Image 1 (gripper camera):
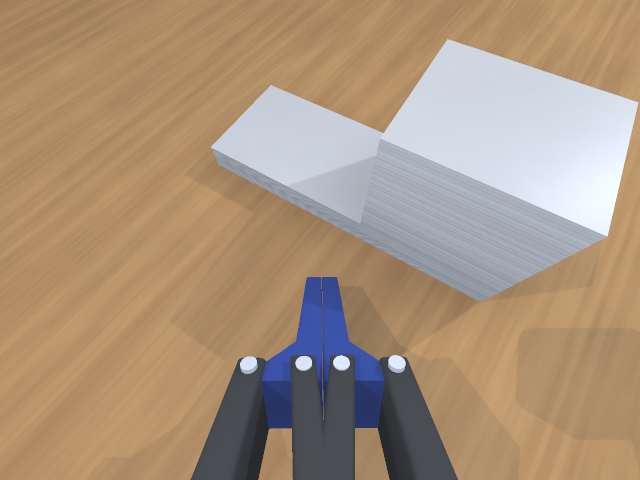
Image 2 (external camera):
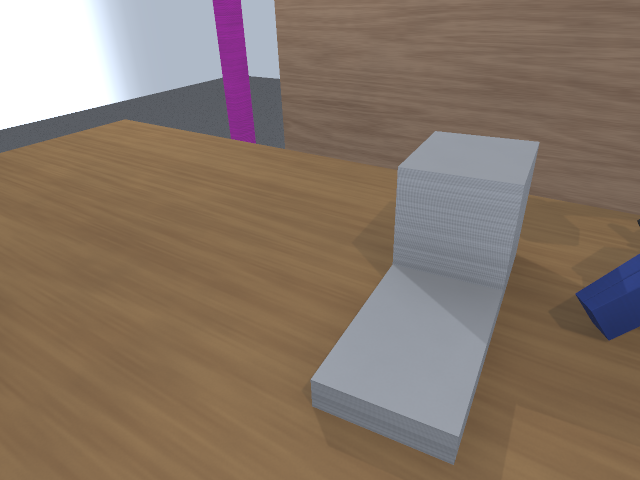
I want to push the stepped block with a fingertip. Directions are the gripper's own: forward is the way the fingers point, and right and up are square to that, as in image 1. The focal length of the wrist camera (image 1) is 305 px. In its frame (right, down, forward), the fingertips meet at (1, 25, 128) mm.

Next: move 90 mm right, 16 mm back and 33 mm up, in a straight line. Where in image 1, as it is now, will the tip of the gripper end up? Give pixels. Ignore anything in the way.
(599, 247)

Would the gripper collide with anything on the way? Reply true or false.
true
